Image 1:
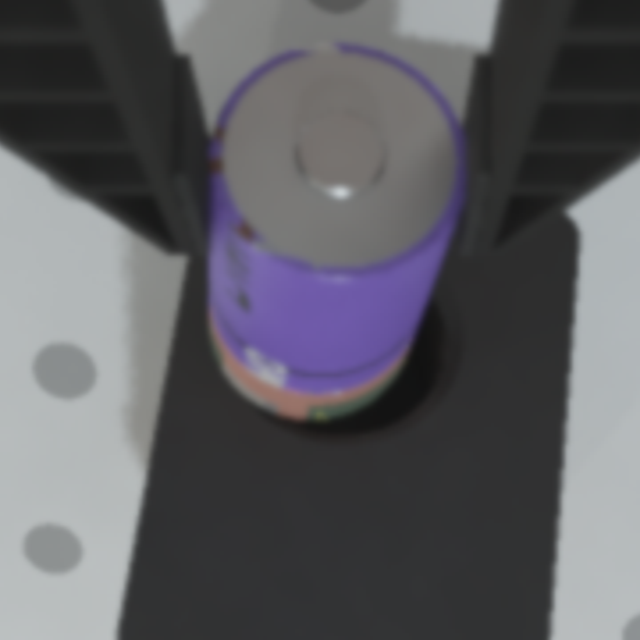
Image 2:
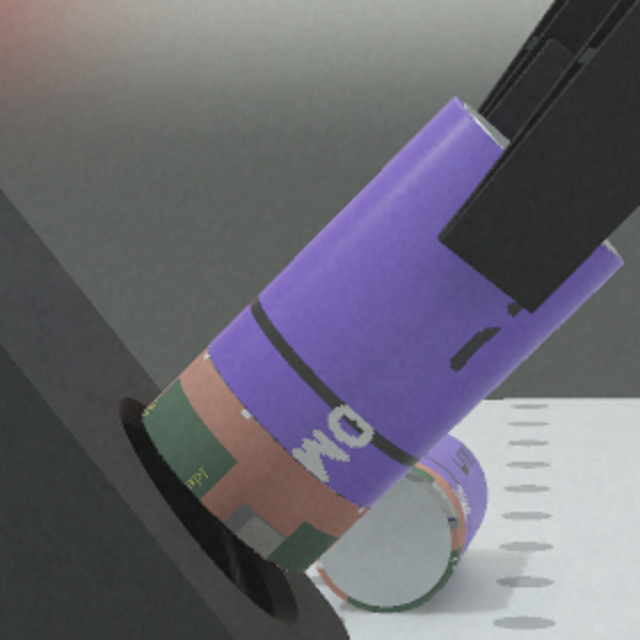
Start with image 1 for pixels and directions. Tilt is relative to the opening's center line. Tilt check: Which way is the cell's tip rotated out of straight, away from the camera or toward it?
The tip is rotated 7° away from the camera.

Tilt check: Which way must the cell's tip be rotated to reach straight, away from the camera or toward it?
The tip must be rotated 7° toward the camera.

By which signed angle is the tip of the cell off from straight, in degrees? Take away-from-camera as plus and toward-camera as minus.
+7°

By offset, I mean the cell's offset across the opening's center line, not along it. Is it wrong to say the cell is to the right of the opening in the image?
Yes

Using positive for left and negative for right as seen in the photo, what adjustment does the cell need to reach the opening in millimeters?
-4 mm

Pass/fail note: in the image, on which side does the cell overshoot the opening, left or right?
Left
